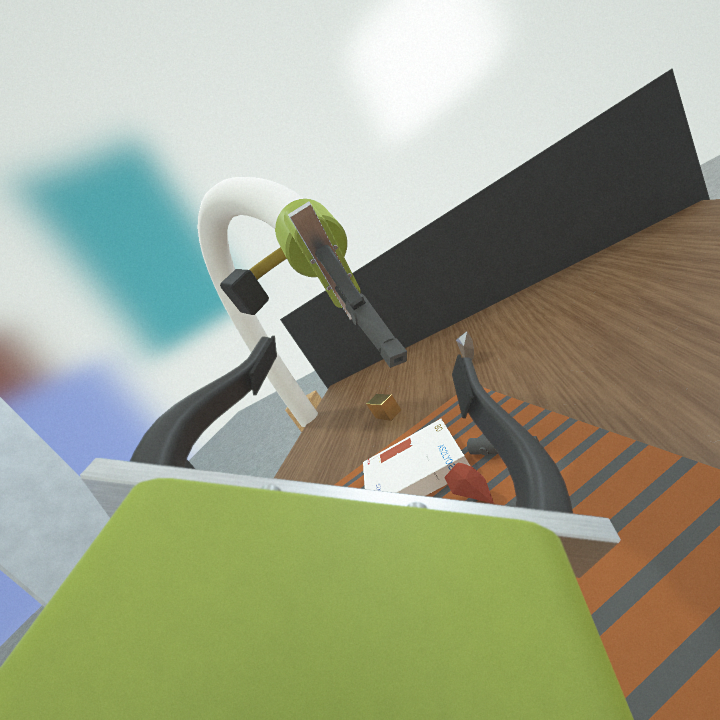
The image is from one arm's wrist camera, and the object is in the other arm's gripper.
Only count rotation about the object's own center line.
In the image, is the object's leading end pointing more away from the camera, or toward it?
Toward
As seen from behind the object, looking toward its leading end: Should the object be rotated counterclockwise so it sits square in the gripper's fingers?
No
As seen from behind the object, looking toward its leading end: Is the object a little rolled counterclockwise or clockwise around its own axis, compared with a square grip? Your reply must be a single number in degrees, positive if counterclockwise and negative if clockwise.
18
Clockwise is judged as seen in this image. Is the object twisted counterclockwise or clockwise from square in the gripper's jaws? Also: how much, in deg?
Clockwise, 18°
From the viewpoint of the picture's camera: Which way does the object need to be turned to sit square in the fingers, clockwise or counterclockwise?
Counterclockwise
